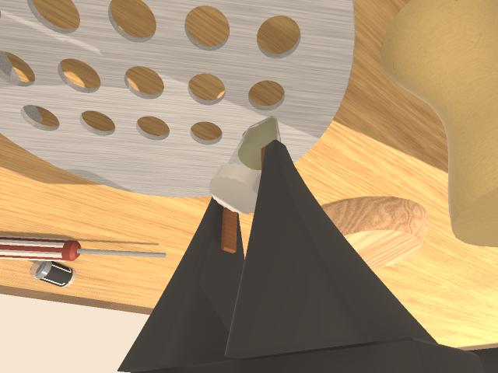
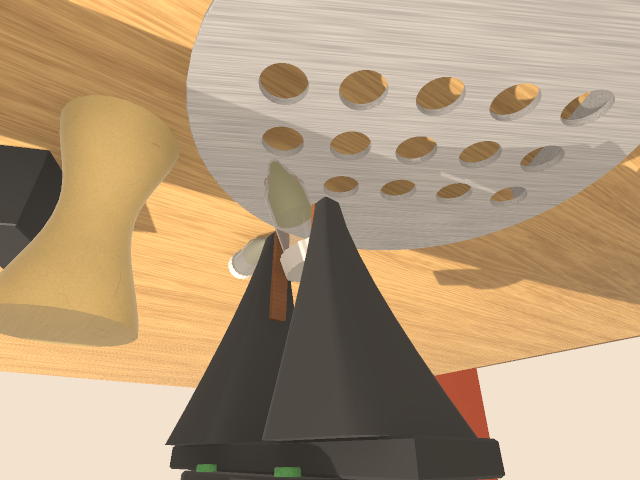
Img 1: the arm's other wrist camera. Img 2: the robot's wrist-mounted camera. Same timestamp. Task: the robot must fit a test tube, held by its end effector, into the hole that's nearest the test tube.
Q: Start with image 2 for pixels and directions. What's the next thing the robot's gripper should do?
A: Swing the test tube's tail end 21° left, pivoting on its tip. Shift the test tube 2.9 mm right and 2.0 mm to the far side. Then slide it straight in.
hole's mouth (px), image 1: (266, 96)
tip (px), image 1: (273, 119)
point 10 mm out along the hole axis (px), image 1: (267, 112)
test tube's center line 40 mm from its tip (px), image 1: (236, 190)
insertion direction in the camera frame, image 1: [0.00, -0.81, 0.58]
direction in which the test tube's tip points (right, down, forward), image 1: [0.35, -0.72, 0.60]
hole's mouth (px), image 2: (282, 142)
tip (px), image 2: (273, 162)
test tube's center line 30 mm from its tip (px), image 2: (301, 233)
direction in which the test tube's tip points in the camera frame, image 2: [-0.35, -0.84, 0.41]
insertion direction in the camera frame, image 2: [0.00, -0.87, 0.49]
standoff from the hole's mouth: 11.7 mm
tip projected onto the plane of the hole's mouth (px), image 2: (275, 137)
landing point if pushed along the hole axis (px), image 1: (272, 101)
